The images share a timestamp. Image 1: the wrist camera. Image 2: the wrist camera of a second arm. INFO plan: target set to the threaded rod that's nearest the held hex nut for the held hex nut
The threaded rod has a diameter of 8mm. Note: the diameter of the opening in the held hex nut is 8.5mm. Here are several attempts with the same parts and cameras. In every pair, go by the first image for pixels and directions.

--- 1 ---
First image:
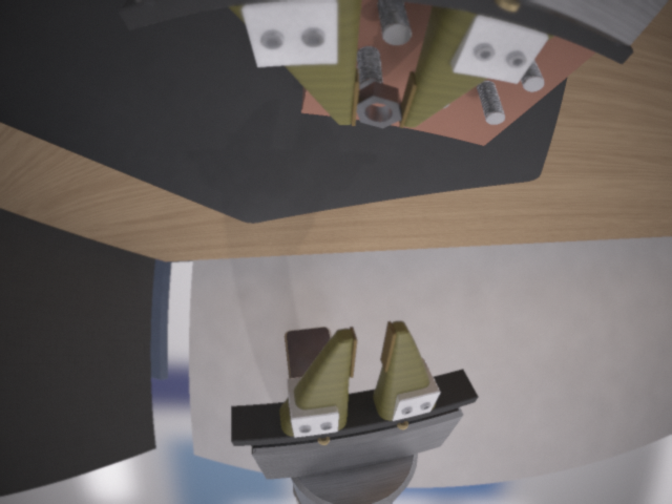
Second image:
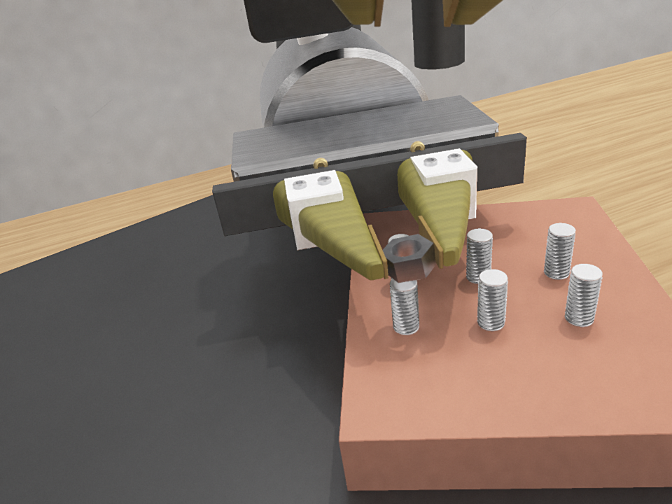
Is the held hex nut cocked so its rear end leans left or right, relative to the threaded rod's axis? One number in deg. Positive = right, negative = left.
-7.0
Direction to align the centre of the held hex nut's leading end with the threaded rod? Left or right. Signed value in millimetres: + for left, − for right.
2.3
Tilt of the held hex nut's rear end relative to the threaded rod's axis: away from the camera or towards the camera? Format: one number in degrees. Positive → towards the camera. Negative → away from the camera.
4.7
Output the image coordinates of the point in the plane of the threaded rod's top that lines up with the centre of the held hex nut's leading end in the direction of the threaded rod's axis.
x=378, y=87
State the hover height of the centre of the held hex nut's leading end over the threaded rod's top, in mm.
4.1

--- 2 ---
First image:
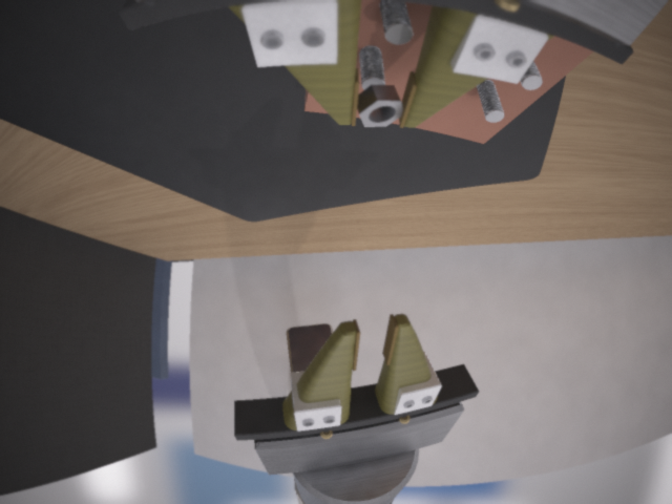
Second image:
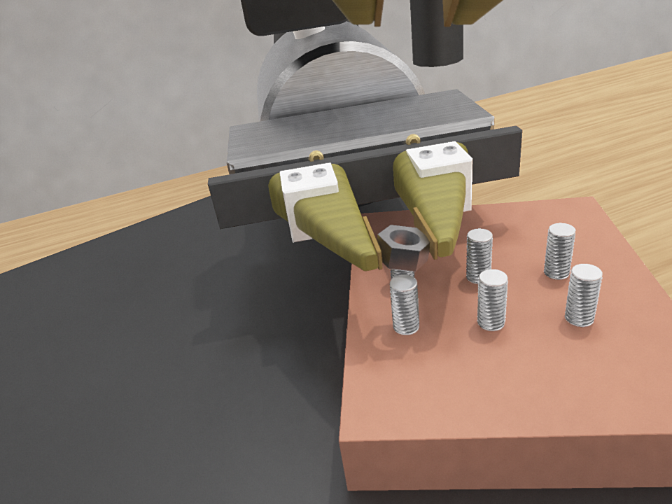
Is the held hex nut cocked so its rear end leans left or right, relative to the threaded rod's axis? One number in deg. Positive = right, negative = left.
12.2
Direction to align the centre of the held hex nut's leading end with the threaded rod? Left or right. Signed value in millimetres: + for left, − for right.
0.4
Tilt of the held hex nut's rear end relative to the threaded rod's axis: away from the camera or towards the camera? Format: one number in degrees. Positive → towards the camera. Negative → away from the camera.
-2.5
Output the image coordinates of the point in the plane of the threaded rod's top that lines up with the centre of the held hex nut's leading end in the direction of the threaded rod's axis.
x=374, y=82
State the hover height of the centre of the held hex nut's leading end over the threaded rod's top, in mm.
6.8

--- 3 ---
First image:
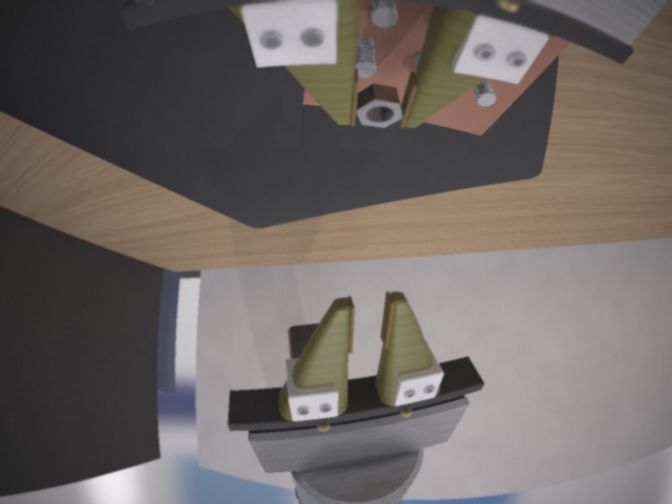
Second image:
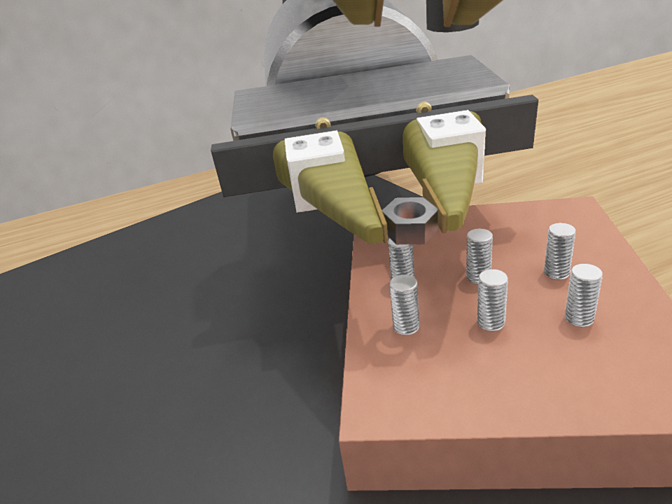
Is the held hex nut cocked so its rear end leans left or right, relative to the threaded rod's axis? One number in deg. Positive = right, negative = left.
1.0
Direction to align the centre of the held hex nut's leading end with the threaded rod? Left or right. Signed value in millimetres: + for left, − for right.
3.3
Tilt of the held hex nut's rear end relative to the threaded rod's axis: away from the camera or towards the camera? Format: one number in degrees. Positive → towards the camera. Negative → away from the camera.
-4.1
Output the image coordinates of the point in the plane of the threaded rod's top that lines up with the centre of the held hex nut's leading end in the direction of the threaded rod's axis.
x=374, y=66
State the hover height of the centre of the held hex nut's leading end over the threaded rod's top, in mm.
15.0

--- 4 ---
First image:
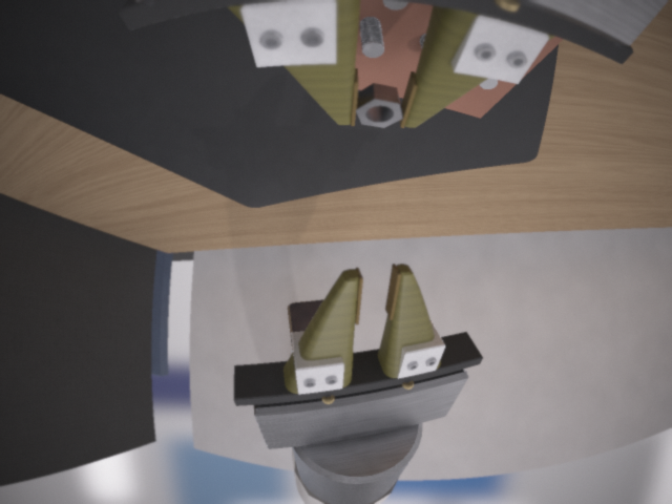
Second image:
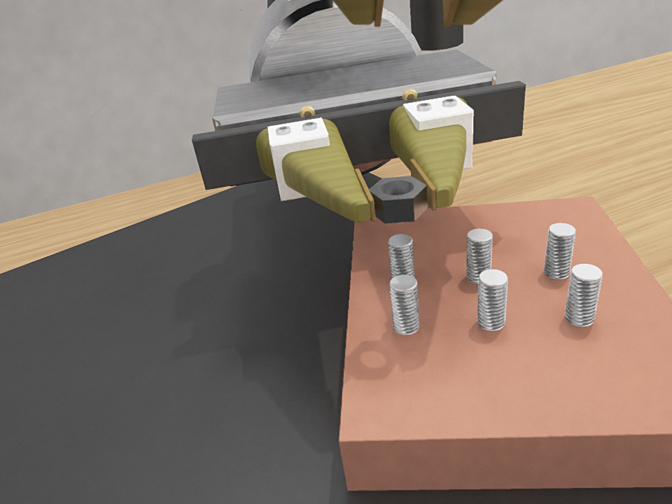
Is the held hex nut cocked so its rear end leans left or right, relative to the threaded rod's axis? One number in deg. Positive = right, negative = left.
0.0
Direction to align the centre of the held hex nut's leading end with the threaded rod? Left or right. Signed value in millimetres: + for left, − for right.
0.0
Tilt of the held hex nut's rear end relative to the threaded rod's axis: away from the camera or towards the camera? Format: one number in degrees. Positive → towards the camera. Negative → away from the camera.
0.0
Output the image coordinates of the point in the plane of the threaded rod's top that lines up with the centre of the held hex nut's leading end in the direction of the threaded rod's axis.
x=373, y=50
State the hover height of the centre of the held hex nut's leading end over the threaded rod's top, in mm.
22.7
